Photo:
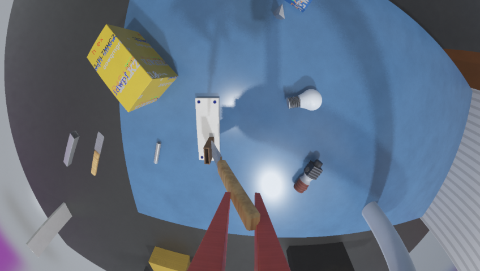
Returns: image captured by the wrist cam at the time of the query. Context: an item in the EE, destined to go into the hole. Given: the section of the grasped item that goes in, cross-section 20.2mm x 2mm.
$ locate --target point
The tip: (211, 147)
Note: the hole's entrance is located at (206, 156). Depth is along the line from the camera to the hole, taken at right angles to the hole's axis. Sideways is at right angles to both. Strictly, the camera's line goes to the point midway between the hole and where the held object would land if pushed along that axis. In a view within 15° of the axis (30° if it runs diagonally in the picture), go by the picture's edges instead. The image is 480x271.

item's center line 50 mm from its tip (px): (220, 164)
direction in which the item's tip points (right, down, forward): [-0.33, -0.28, 0.90]

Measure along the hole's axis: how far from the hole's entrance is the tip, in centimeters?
Hard to tell at this size: about 0.00 to 1.30 cm. A closer look would help.
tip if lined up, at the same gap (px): (205, 158)
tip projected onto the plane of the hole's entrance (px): (212, 145)

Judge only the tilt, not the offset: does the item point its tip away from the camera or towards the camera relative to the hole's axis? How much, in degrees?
away, 13 deg

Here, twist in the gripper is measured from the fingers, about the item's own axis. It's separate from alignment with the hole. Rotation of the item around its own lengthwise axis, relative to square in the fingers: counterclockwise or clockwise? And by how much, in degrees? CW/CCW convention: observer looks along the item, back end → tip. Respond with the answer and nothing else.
counterclockwise, 1 deg

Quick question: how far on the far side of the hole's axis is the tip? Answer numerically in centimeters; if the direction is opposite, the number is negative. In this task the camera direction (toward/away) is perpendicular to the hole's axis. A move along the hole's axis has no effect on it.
-1.87

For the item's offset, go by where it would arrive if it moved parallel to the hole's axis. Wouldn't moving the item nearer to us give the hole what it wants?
No

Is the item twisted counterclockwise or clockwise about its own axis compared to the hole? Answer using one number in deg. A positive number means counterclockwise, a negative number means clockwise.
0
